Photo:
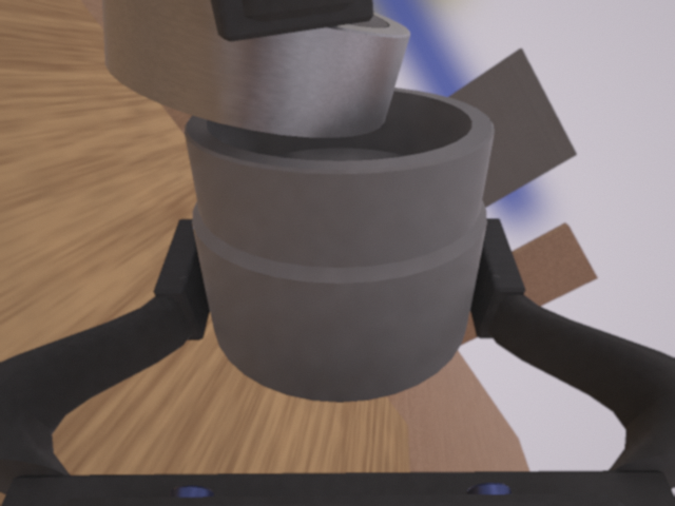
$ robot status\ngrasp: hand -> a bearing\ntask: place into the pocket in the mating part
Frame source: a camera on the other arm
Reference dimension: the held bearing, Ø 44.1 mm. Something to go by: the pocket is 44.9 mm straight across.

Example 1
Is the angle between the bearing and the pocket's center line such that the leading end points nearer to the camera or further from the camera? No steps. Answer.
Further
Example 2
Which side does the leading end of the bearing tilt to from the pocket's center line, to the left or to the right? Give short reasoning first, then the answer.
Leading end at [256, 82]
10 mm back along its center line: [265, 16]
If it were straight, that would be at [250, 14]
The difference has a component of 15.4 px to the right
At about 6.63 px/mm, that's 15.4 / 6.63 = 2.3 mm
Its tail end leans asin(2.3 / 10) = 13° that way, so its leading end points to the left
Answer: Left
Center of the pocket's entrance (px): [339, 115]
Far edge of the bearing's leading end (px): [264, 55]
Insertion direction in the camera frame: [0.00, 0.85, 0.53]
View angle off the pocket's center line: 75°
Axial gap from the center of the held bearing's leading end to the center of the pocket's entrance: 5.6 mm
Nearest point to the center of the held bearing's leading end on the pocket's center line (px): [339, 81]
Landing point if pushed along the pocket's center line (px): [260, 117]
